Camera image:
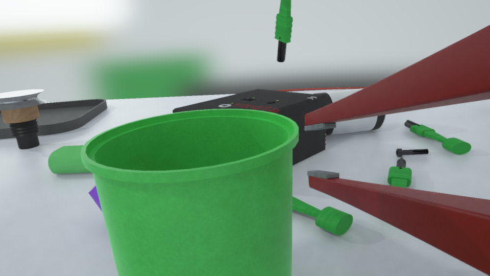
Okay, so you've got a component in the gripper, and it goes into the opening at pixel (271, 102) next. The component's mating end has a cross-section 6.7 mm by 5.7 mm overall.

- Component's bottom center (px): (280, 60)
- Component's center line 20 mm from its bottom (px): (283, 33)
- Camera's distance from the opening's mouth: 25.3 cm
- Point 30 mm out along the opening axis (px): (269, 60)
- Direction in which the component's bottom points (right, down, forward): [-0.02, 0.78, 0.62]
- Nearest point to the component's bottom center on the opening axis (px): (269, 62)
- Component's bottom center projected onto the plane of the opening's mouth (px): (282, 99)
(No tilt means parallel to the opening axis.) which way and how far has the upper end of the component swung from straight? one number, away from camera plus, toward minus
-21°
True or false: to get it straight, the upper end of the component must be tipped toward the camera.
False
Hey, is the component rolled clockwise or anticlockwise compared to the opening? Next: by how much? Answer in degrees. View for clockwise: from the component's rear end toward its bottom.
Can't tell exactly from this view: somewhere between 20° clockwise and 30° anticlockwise. I'd look again from closer, or from another side.
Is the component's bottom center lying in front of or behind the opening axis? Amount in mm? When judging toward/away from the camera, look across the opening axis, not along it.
Hard to tell from this view: probably between 2.0 mm behind and 17.0 mm behind. A closer look or another angle would help.
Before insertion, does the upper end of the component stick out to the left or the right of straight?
right
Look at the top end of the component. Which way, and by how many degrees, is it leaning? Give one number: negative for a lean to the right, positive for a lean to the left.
-6°
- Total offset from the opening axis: 12.5 mm
